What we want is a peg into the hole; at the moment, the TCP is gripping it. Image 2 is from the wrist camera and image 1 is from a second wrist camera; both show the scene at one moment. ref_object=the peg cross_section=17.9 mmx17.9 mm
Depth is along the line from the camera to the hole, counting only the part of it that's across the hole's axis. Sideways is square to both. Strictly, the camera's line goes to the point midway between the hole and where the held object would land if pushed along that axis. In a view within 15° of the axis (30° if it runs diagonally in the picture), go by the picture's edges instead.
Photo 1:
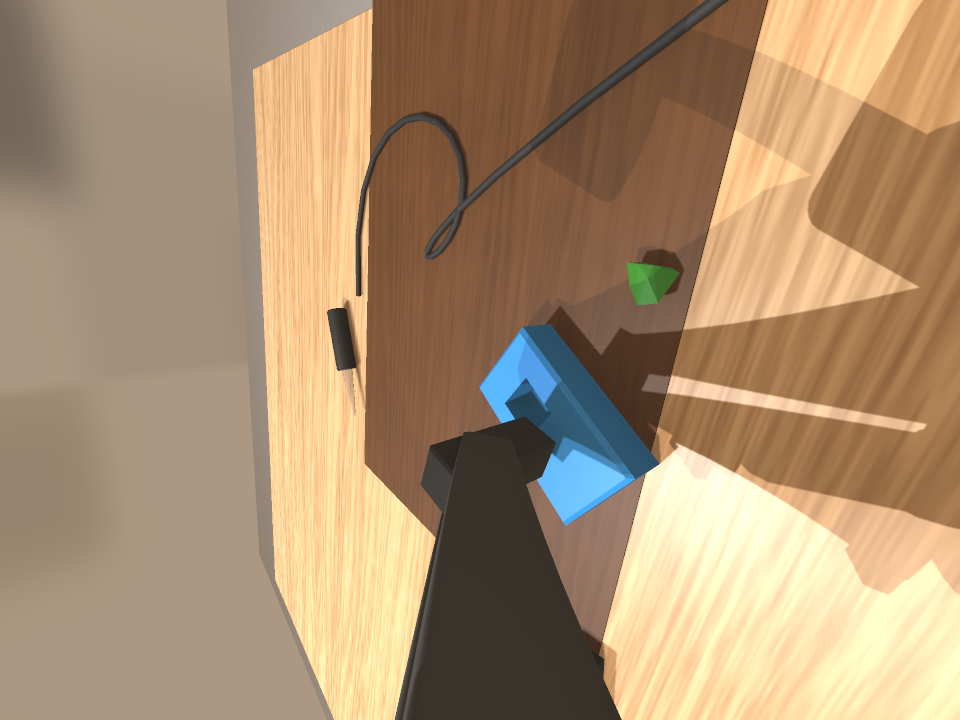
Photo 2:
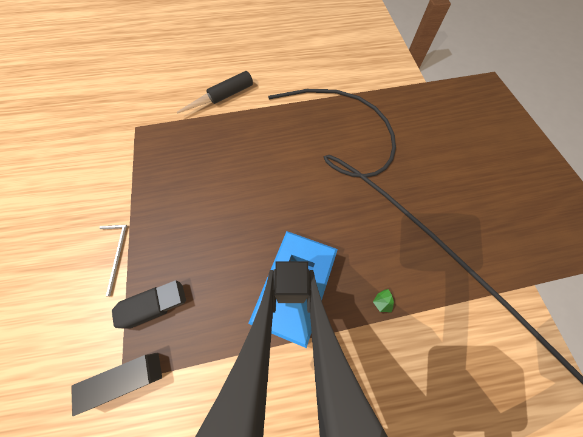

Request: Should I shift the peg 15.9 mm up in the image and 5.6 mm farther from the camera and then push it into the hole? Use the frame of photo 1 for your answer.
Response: No. Twist the peg 21 degrees clockwise, as seen from its back end. Then make that move, and slide it straight in.
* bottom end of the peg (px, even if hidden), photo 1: (534, 445)
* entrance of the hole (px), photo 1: (526, 408)
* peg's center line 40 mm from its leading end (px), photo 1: (458, 474)
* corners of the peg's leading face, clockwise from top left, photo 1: (527, 419), (555, 442), (542, 472), (516, 448)
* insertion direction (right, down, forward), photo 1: [0.75, -0.13, 0.65]
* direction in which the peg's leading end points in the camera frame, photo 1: [0.75, -0.12, 0.65]
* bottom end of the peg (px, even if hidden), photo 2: (290, 290)
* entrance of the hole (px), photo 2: (298, 270)
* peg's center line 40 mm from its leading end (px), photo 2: (291, 280)
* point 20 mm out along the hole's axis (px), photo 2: (299, 264)
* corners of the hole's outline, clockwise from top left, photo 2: (291, 254), (314, 263), (306, 287), (282, 277)
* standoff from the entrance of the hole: 8.5 mm
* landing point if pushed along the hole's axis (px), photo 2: (290, 291)
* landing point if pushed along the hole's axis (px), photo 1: (548, 440)
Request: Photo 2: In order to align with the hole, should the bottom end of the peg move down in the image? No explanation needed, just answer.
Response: no
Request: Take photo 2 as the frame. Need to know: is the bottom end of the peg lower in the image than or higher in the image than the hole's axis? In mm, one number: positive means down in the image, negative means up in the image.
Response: +15.8
